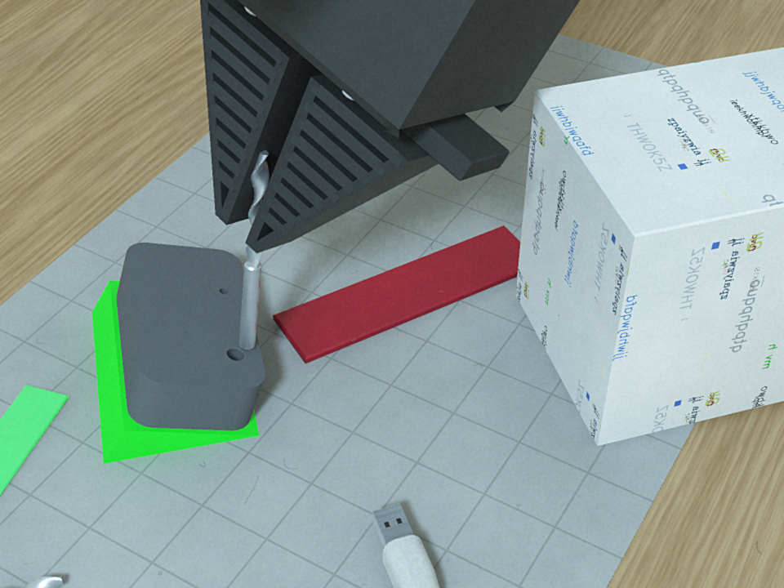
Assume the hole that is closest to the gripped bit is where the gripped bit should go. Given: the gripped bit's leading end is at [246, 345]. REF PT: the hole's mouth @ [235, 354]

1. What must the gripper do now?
Swing the gripped bit's back end 10.1° right, pivoting on its leading end. Move the gripped bit 2.3 mm left and 4.7 mm to the near side. Then slide it straight in.

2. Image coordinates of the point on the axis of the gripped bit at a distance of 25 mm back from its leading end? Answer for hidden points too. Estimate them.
[251, 280]

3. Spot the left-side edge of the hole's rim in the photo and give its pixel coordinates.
[227, 351]

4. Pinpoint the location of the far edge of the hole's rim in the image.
[237, 348]

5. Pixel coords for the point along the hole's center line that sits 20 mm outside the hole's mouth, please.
[251, 304]

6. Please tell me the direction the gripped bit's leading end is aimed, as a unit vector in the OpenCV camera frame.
[-0.13, 0.78, 0.62]

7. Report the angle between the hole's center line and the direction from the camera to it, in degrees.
47.9

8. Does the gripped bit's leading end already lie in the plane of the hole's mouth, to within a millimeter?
yes

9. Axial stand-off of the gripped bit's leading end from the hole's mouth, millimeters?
0.5 mm

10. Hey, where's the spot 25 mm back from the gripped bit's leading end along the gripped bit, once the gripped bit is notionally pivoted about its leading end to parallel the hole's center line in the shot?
[267, 283]

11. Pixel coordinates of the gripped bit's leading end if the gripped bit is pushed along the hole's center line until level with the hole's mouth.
[246, 346]

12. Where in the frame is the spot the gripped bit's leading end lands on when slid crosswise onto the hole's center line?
[236, 352]
